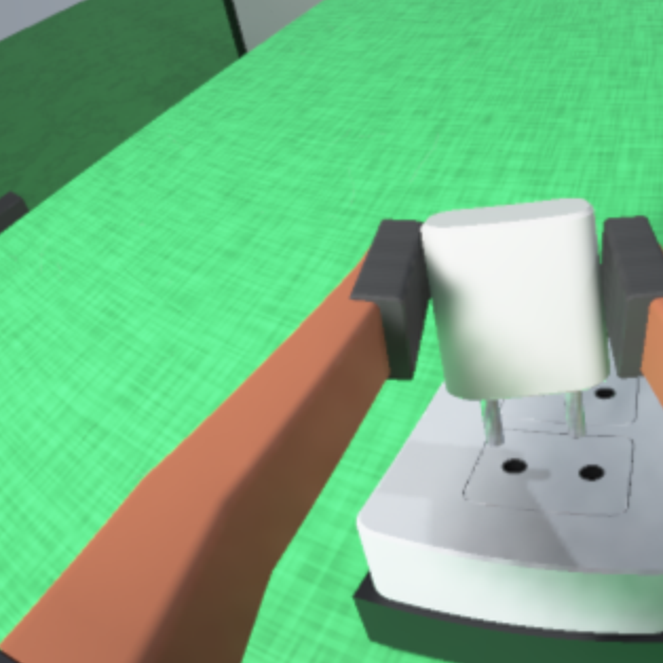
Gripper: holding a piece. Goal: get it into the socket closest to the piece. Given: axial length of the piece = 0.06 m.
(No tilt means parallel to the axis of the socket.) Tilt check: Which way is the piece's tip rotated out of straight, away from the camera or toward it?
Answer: The tip is rotated 8° toward the camera.

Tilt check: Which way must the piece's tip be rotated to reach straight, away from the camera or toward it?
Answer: The tip must be rotated 8° away from the camera.

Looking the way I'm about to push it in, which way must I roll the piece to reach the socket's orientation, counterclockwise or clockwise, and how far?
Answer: Clockwise, 13°.

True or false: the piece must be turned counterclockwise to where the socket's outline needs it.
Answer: False

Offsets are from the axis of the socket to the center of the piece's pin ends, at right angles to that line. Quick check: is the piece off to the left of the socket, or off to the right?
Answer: It's off to the left.

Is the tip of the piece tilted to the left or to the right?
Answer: The tip is tilted to the right.
